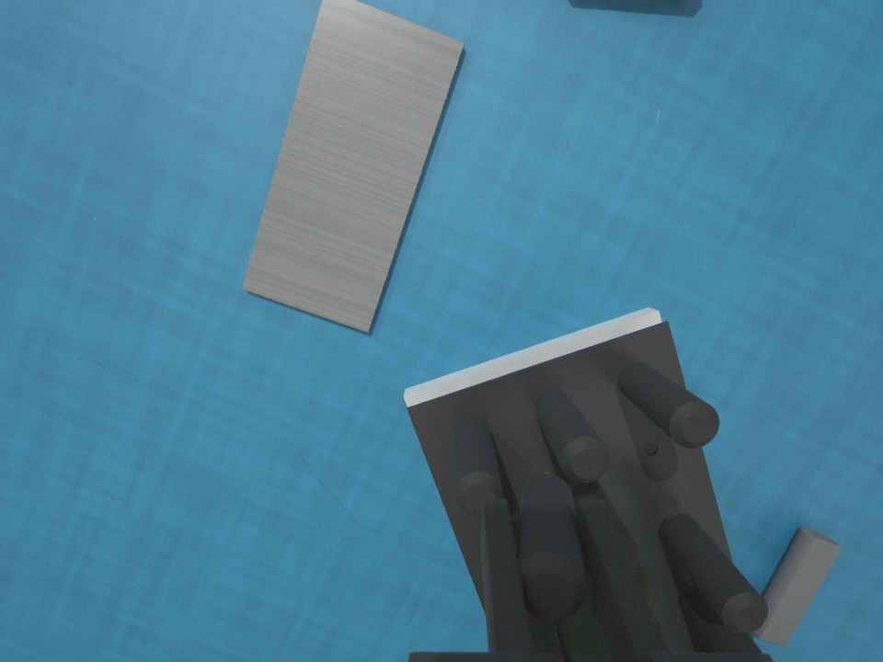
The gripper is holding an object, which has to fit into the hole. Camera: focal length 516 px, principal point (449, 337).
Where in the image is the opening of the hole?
(651, 449)
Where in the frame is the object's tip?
(545, 473)
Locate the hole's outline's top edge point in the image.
(651, 442)
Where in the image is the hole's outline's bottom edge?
(650, 455)
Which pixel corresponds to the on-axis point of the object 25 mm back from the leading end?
(547, 516)
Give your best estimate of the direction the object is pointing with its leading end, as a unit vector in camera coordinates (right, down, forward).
[0.17, -0.09, 0.98]
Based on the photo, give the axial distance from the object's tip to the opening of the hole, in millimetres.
28.0 mm
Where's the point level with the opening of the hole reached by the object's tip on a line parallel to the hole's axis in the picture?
(528, 430)
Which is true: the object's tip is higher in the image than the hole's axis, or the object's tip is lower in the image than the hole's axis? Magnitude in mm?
Higher, 5.9 mm
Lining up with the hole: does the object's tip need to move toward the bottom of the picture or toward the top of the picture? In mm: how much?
Down, 5.9 mm
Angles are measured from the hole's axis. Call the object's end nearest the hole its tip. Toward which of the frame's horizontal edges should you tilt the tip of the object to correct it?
Toward the top edge
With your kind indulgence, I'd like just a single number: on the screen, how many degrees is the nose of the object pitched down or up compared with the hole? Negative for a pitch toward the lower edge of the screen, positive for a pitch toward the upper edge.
-6°
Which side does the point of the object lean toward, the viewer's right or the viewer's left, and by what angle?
The viewer's right, 10°
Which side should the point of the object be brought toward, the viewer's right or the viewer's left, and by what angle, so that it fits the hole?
The viewer's left, 10°
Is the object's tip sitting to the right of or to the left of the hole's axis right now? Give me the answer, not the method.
Left
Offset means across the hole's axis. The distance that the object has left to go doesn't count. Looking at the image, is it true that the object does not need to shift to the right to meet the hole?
No
